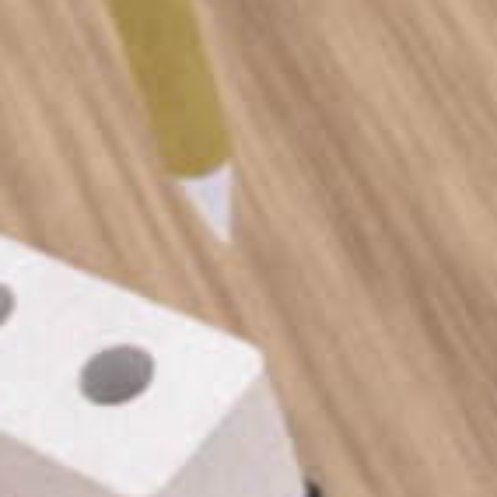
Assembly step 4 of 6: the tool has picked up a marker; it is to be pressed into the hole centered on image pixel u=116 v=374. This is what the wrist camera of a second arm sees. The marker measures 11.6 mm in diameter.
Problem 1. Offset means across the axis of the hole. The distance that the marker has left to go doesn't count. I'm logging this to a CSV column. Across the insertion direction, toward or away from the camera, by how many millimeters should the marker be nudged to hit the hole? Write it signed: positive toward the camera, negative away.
4.4
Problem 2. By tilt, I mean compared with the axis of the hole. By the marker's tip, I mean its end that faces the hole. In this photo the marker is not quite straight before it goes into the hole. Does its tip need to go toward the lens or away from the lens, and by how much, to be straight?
Toward the lens, 5.8°
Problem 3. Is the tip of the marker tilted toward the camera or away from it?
away
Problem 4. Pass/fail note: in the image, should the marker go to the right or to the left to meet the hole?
To the left
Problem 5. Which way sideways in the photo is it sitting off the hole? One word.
right
